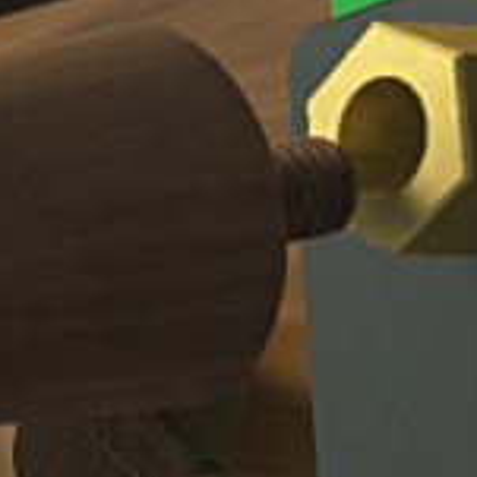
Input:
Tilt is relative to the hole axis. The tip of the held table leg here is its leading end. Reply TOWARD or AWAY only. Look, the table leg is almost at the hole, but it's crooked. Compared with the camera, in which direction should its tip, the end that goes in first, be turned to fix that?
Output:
TOWARD
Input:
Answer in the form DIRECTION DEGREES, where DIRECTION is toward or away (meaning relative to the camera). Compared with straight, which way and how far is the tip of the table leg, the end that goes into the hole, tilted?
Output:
away 3
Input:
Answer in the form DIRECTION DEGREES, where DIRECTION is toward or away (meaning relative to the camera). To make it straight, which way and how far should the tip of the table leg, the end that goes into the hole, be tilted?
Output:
toward 3
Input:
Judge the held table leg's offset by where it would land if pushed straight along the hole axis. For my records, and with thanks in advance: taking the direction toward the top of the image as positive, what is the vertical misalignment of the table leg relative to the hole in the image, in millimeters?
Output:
-3.8 mm
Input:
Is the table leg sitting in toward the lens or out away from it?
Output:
out
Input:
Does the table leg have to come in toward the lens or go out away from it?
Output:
in
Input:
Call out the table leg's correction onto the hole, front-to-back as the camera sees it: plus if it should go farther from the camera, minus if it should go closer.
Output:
-3.0 mm
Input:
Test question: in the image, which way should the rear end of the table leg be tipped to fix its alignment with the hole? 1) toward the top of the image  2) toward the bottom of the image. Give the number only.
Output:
1
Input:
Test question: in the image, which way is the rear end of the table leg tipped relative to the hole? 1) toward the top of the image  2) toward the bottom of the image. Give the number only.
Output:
2
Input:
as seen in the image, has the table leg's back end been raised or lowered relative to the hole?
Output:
it's been lowered.
